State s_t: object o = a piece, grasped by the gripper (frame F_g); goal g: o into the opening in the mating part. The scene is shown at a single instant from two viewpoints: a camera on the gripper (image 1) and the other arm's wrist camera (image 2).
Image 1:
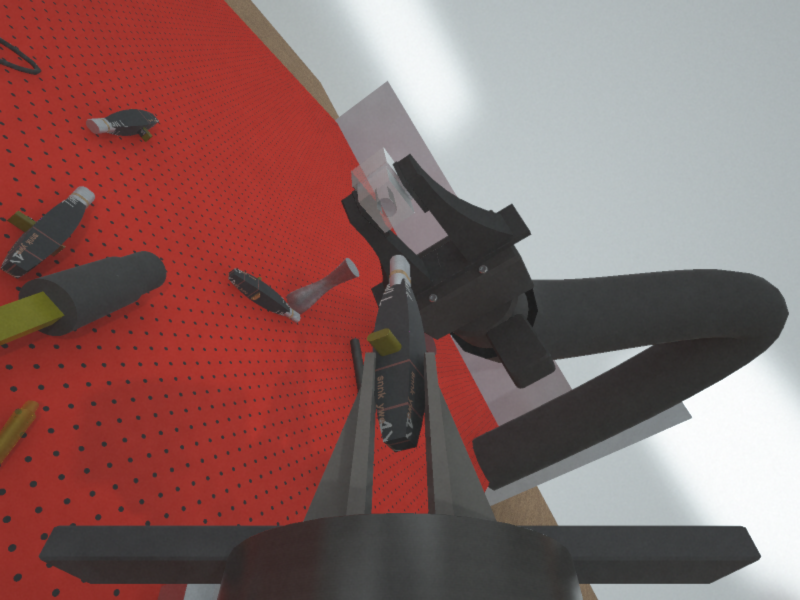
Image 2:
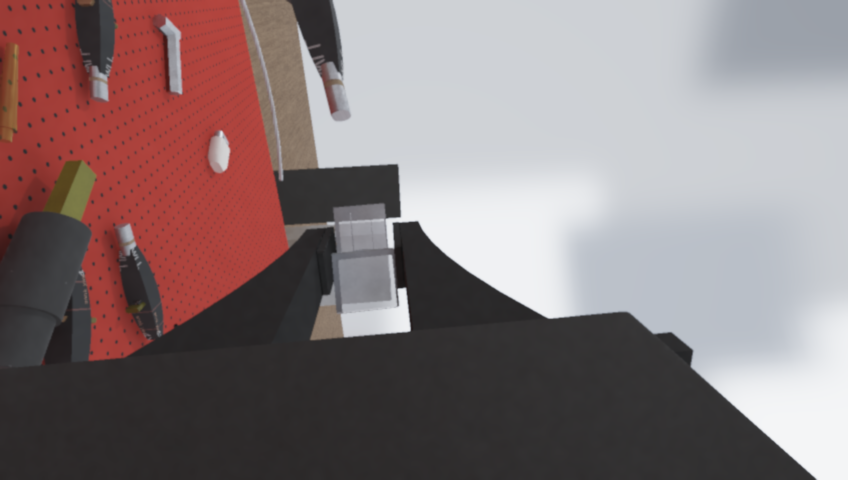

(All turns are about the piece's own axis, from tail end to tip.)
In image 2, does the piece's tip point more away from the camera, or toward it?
Toward
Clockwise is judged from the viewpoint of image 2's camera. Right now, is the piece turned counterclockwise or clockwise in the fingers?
Clockwise
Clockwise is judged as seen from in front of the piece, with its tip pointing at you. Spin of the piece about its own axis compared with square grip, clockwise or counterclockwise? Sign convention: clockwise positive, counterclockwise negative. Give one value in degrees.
27
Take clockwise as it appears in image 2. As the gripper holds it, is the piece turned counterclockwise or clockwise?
Clockwise
